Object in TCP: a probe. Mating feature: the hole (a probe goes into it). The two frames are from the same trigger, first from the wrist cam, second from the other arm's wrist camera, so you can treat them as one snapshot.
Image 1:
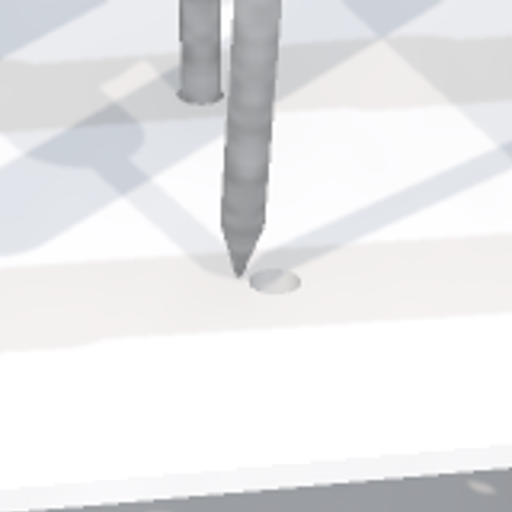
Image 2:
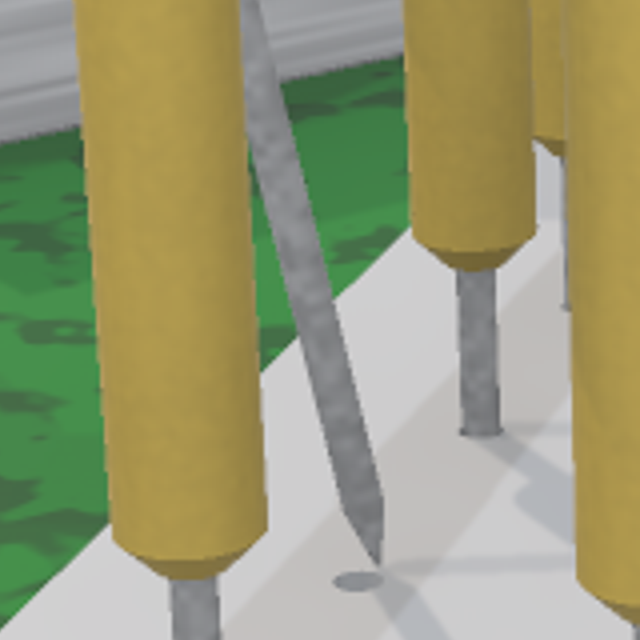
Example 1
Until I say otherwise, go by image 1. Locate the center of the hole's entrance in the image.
(274, 281)
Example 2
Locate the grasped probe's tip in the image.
(238, 275)
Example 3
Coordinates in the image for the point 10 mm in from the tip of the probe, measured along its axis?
(251, 95)
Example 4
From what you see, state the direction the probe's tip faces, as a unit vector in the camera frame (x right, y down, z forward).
[-0.11, 0.65, 0.75]
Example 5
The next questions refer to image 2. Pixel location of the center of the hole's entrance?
(358, 581)
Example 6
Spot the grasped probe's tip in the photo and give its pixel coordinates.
(378, 565)
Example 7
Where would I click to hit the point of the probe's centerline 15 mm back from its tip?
(304, 270)
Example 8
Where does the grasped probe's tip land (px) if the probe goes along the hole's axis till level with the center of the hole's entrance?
(378, 568)
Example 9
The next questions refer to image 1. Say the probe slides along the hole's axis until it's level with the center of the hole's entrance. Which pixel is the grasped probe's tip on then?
(238, 278)
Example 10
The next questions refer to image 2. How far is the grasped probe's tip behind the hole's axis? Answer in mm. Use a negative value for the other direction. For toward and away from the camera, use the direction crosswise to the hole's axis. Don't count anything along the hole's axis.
1.3
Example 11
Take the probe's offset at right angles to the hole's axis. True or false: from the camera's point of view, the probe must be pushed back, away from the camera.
False
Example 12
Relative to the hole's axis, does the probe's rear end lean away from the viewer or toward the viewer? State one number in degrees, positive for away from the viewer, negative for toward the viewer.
3.1
